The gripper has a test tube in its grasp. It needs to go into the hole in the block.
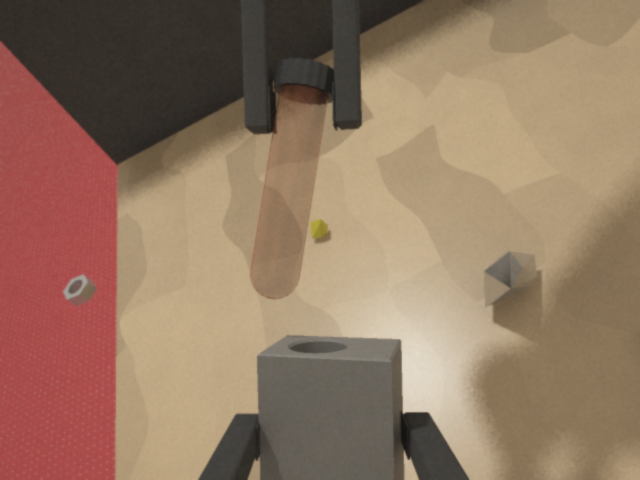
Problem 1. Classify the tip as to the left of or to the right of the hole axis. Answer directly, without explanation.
left

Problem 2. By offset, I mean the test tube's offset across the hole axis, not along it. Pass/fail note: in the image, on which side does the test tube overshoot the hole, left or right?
Left

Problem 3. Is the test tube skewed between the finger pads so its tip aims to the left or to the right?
left

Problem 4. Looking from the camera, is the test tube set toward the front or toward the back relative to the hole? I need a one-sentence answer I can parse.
It is set toward the back.

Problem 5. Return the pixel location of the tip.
x=271, y=298

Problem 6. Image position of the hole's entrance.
x=318, y=345

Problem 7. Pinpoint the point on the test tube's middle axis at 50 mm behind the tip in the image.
x=292, y=166

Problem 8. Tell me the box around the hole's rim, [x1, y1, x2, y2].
[290, 339, 347, 352]

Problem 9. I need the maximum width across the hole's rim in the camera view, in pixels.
57 px

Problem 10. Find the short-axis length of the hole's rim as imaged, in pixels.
13 px

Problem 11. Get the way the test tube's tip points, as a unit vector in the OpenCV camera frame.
[-0.16, 0.99, -0.03]

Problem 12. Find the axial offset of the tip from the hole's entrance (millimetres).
14.2 mm

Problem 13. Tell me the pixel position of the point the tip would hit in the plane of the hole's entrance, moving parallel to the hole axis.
x=272, y=336

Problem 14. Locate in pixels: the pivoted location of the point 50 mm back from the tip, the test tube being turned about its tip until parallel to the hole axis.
x=267, y=164
